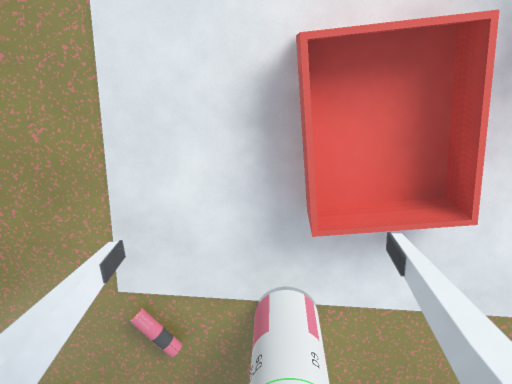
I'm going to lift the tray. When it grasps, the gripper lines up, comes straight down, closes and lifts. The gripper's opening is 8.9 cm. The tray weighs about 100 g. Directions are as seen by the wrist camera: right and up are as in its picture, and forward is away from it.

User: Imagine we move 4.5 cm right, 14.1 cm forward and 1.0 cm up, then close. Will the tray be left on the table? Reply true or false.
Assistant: false

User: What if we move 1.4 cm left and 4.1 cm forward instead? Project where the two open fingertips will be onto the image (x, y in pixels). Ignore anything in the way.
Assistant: (125, 233) and (323, 227)

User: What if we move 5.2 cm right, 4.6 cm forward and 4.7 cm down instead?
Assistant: (269, 333) and (465, 330)

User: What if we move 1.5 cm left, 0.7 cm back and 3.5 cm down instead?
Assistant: (70, 358) and (344, 356)

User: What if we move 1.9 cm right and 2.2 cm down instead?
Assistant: (178, 312) and (442, 307)

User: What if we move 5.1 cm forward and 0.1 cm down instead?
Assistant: (161, 235) and (349, 229)

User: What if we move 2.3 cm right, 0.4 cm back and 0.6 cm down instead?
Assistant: (188, 268) and (462, 262)
